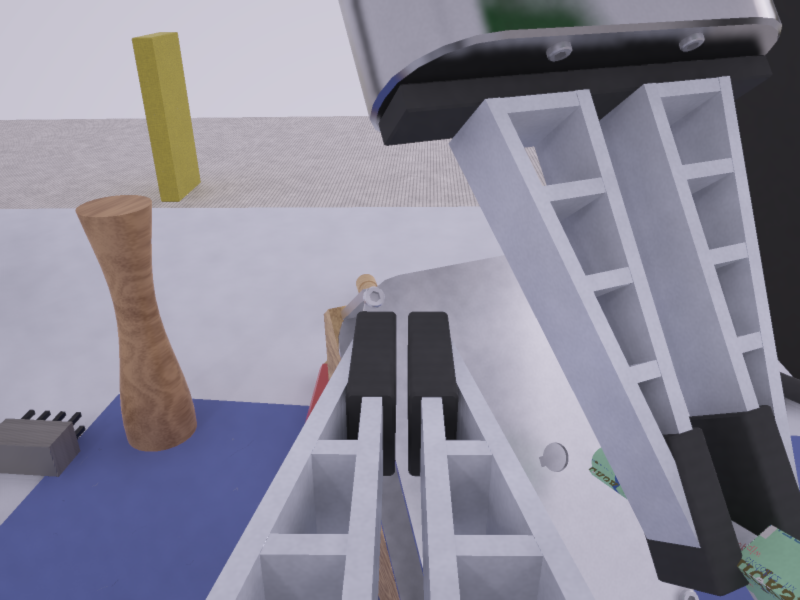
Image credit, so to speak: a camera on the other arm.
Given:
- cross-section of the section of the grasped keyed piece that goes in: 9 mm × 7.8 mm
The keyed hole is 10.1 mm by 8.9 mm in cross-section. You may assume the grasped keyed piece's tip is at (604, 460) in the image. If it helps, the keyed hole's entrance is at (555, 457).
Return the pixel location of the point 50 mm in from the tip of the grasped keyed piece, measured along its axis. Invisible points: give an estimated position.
(740, 548)
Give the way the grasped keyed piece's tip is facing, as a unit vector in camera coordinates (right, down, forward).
[-0.26, -0.13, 0.96]
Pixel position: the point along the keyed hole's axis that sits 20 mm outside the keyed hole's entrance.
(592, 456)
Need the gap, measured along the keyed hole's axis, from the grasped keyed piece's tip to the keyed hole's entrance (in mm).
23 mm
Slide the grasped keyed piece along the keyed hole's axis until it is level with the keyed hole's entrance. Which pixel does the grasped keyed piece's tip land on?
(561, 460)
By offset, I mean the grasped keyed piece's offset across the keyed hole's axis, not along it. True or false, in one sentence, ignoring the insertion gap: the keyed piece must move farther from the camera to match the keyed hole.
False, it must not move farther from the camera.
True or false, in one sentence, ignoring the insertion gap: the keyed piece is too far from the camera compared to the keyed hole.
True, it is too far from the camera.
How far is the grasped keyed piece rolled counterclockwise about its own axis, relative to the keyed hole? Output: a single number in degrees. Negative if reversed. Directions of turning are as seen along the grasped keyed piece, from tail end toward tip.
26.0
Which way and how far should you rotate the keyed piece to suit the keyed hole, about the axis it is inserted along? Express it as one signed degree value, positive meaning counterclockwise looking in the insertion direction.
-26.0°
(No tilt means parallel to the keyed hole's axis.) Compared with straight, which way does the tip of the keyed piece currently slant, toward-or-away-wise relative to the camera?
Away from the camera
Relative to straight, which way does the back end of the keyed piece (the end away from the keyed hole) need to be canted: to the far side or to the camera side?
Far side
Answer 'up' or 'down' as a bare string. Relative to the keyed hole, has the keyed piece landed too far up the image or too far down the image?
down
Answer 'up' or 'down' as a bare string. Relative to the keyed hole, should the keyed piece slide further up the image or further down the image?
up
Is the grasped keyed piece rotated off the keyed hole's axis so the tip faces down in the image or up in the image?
Up
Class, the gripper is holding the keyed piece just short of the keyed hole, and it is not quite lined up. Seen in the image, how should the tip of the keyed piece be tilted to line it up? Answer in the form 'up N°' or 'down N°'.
down 20.7°
